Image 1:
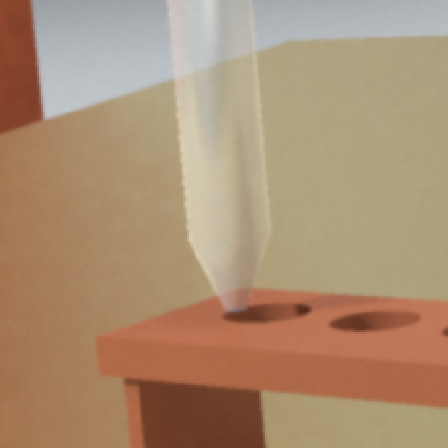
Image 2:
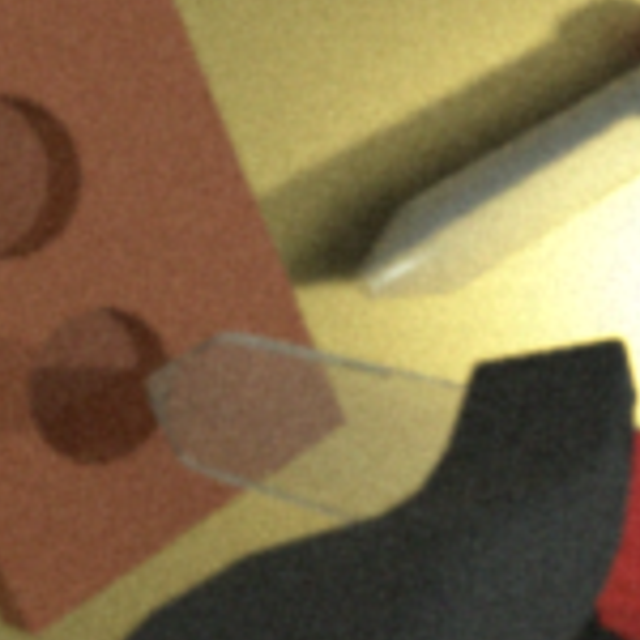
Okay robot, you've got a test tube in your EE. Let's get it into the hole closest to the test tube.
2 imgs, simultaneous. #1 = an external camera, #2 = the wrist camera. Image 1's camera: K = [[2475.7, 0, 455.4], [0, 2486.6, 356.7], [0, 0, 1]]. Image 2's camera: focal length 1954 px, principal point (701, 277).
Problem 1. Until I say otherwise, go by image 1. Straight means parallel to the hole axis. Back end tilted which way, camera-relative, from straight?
Away from the camera.
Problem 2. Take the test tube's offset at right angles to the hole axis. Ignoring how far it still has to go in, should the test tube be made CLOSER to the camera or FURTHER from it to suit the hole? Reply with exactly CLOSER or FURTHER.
FURTHER
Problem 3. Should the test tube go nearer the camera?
No
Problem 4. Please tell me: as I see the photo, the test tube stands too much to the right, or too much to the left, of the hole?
Too much to the left
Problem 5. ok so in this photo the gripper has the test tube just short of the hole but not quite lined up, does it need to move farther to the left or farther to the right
farther to the right
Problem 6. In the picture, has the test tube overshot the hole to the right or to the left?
It has overshot to the left.
